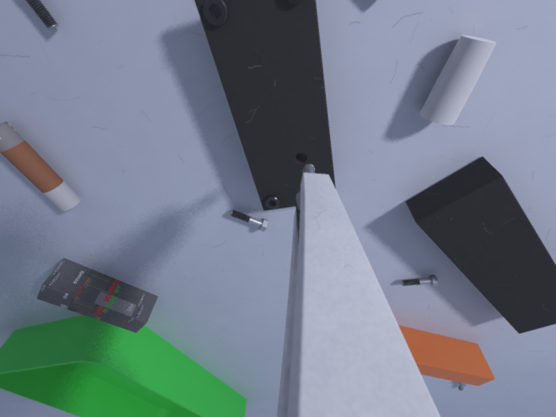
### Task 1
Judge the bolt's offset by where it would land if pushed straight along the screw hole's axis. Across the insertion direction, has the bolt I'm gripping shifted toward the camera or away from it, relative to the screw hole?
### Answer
It has shifted toward the camera.
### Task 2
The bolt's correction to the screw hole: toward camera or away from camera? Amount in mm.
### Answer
Away from camera, 6.5 mm.
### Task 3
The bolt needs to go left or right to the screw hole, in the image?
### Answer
Left
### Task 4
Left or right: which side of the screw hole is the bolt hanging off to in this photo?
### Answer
right
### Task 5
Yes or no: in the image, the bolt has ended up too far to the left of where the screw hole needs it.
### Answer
No
